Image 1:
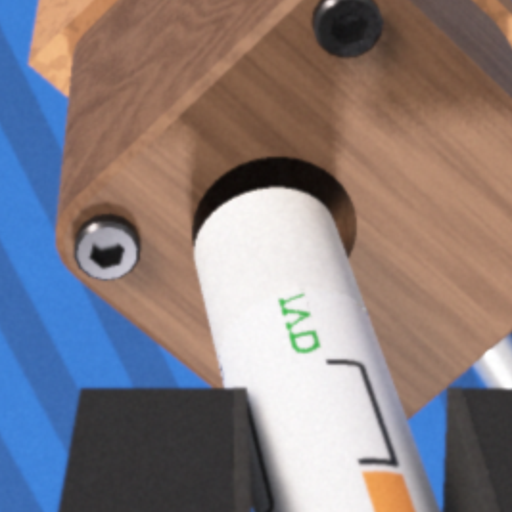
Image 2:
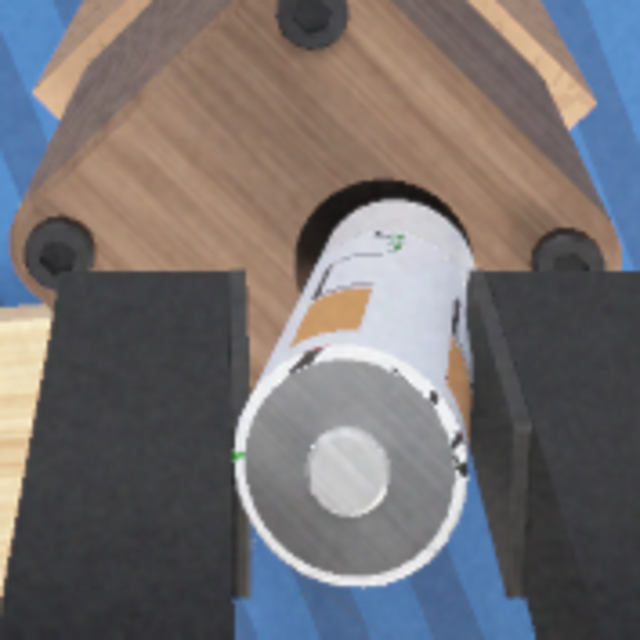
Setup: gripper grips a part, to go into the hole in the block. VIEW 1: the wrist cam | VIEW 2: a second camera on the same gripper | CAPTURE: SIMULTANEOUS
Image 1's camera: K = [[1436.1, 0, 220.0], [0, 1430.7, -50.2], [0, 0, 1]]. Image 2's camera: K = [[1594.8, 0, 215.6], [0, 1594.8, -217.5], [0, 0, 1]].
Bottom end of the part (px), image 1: [264, 242]
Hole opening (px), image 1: [274, 230]
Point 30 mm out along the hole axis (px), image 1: [310, 416]
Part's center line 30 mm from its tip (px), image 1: [338, 487]
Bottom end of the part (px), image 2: [398, 278]
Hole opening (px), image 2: [383, 265]
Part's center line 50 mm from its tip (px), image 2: [348, 467]
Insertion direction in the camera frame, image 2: [0.06, -0.12, 0.99]
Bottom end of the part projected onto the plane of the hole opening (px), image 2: [396, 267]
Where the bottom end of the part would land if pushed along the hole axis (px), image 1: [262, 229]
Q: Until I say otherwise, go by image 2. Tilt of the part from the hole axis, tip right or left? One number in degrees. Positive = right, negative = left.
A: +5
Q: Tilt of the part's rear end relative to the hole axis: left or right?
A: Left
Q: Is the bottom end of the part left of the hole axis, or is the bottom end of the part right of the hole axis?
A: Right
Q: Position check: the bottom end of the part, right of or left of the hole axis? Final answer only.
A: Right
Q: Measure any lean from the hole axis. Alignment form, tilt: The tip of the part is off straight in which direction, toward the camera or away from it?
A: The tip is off straight by 12° away from the camera.
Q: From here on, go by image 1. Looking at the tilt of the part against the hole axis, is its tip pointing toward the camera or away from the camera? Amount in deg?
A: Toward, 12 degrees
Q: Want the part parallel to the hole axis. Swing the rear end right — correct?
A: No
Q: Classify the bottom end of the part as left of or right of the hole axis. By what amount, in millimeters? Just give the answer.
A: Left, 1.2 mm
